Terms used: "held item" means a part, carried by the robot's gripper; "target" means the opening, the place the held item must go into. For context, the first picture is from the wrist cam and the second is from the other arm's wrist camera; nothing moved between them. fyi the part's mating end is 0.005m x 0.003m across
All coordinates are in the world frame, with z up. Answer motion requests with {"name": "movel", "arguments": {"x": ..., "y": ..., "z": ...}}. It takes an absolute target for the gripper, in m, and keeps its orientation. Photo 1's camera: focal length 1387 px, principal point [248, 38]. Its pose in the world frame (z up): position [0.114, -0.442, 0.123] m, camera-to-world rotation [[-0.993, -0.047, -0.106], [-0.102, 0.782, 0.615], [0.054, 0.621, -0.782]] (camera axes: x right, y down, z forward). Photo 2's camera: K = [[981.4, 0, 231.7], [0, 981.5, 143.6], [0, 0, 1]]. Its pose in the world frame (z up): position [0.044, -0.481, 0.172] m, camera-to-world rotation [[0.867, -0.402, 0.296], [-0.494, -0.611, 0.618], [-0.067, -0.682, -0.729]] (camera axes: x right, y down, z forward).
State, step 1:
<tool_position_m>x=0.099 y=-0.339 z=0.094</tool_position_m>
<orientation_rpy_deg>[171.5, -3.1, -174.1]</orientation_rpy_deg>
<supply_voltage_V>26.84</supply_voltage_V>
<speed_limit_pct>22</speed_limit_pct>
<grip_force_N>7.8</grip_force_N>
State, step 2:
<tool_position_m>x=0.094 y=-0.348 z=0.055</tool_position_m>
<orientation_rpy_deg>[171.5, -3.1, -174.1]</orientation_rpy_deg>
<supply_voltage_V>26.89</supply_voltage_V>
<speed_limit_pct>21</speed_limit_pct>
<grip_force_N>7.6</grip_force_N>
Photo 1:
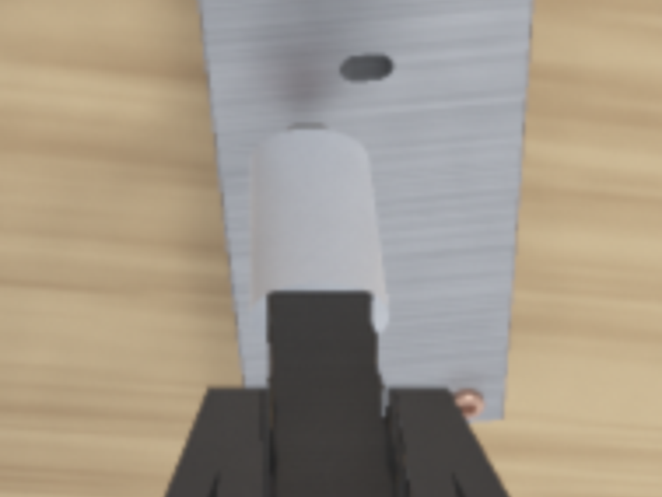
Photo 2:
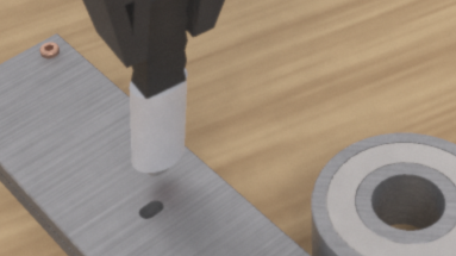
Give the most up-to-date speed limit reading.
21%
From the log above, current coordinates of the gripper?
x=0.094 y=-0.348 z=0.055
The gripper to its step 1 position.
{"name": "movel", "arguments": {"x": 0.099, "y": -0.339, "z": 0.094}}
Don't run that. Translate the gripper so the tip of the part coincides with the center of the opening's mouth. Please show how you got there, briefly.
Now at x=0.094 y=-0.348 z=0.055
Move by x=-0.006 y=-0.007 z=-0.003
x: 0.094 - 0.006 = 0.088
y: -0.348 - 0.007 = -0.355
z: 0.055 - 0.003 = 0.052
Final answer: {"name": "movel", "arguments": {"x": 0.088, "y": -0.355, "z": 0.052}}
